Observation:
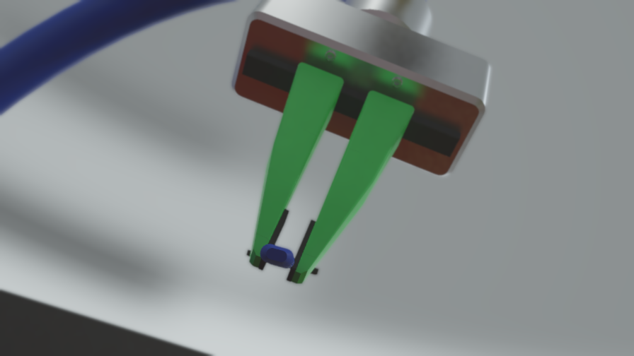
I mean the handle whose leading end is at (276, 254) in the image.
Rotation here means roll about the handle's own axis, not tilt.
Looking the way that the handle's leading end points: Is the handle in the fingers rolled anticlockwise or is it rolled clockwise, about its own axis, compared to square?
Clockwise

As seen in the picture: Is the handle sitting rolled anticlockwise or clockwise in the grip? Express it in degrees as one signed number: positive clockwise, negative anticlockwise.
-7
